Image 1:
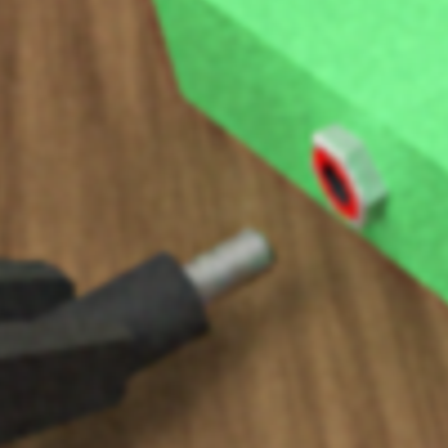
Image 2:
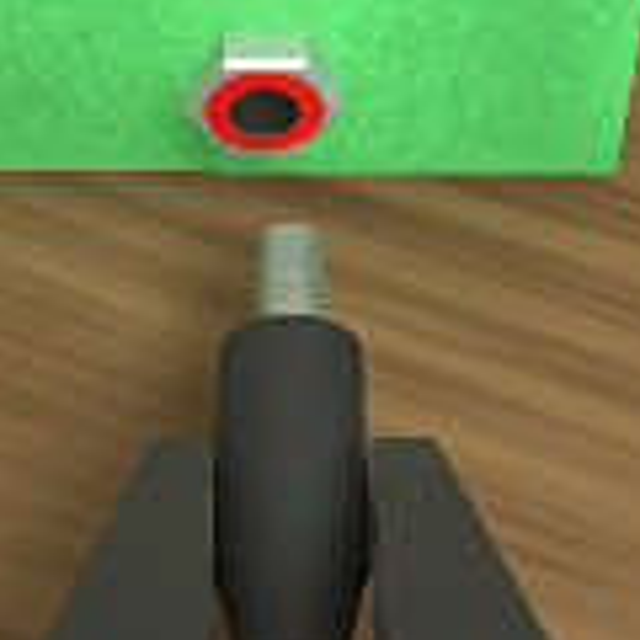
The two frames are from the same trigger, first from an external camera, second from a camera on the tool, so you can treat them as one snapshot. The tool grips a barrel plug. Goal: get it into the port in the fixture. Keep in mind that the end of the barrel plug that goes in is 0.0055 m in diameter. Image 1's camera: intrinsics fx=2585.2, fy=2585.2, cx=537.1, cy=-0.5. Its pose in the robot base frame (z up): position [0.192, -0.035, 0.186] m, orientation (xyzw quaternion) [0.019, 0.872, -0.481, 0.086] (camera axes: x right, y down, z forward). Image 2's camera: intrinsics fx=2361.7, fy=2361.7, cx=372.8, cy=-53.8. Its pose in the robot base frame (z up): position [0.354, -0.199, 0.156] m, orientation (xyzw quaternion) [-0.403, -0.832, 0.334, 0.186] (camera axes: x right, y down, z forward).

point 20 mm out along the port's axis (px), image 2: (263, 318)
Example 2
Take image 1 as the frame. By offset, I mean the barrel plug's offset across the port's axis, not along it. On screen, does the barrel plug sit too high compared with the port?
No
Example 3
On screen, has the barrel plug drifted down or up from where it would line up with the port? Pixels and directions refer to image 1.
Down
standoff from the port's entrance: 11 mm
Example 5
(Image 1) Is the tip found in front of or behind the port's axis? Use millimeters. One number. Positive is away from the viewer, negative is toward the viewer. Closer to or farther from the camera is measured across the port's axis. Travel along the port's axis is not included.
-1
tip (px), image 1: (266, 247)
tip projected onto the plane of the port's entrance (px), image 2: (289, 125)
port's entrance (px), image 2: (264, 112)
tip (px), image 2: (290, 237)
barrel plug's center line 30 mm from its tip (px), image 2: (291, 591)
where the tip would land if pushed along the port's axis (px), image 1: (347, 201)
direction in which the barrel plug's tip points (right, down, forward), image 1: [0.80, -0.43, 0.43]
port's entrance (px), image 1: (335, 184)
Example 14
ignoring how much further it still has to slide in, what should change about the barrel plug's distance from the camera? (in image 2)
make it closer
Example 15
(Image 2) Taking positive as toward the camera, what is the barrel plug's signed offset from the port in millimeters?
-2 mm
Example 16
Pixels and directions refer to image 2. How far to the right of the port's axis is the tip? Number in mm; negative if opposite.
2
